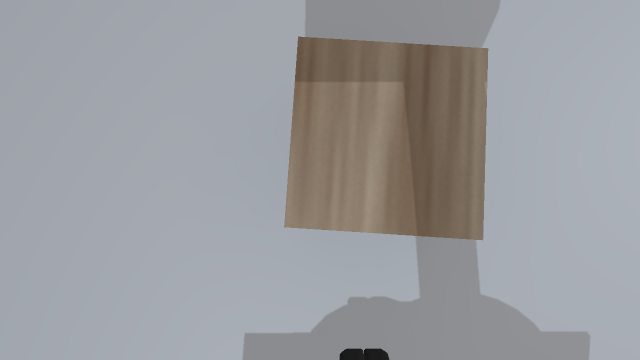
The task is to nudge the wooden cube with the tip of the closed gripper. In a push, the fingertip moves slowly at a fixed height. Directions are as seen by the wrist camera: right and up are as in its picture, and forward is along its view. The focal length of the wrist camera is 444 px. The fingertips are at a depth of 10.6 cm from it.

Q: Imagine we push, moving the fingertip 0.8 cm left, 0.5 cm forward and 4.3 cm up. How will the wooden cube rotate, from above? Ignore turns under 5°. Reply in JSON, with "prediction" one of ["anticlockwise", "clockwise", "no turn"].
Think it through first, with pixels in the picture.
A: The push goes from (363, 353) to (329, 172).
In the picture, it goes mostly up.
The center of mass is at (376, 152).
The push's line passes left of the center of mass.
Pushing up, left of the center of mass, turns it clockwise.
Answer: {"prediction": "clockwise"}

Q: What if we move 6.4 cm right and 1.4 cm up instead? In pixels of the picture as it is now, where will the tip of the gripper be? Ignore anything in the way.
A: (631, 296)
